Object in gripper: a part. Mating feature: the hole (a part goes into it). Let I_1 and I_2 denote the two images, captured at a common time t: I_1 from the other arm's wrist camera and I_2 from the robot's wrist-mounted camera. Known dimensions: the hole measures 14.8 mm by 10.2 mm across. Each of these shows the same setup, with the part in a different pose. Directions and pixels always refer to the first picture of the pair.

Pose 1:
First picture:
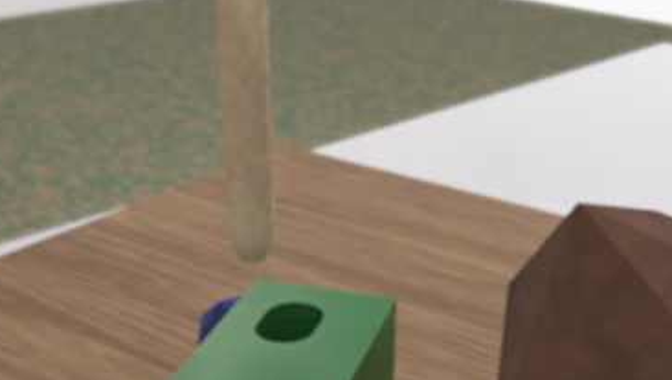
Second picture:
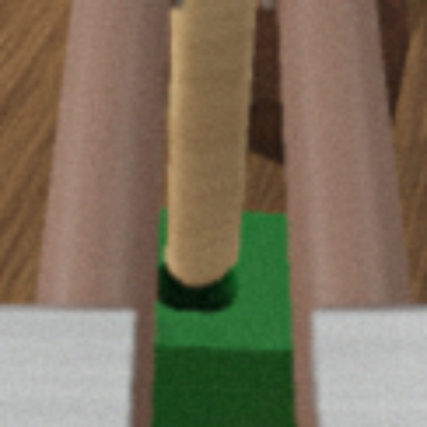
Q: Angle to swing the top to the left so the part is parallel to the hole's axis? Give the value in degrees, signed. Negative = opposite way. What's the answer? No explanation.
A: 0.7
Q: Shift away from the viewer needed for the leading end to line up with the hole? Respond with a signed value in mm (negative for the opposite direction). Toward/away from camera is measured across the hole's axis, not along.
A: -1.8
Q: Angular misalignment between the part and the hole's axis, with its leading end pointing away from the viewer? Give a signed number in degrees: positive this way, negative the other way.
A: -2.0

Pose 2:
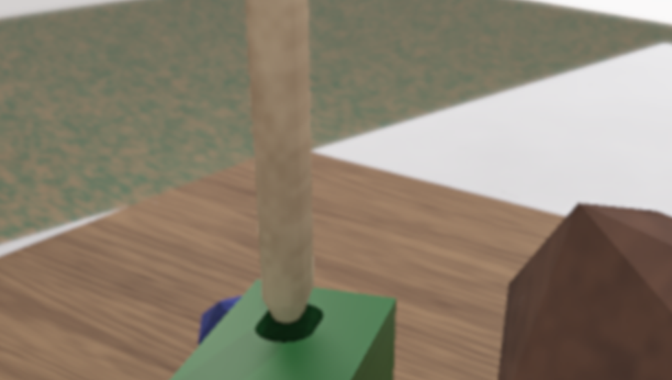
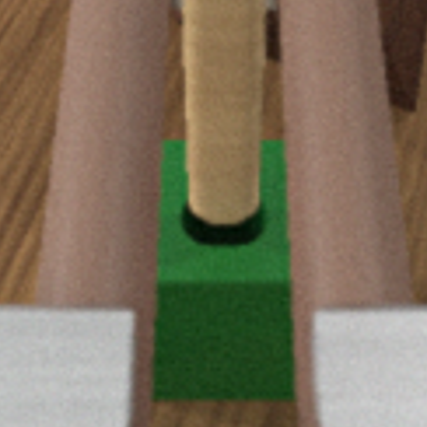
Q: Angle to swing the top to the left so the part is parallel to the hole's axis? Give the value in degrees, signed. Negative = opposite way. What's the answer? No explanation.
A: 0.0
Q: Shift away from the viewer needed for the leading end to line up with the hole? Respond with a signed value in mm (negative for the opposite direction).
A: 0.0
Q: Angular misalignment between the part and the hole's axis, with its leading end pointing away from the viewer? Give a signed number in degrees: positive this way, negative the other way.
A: 0.0
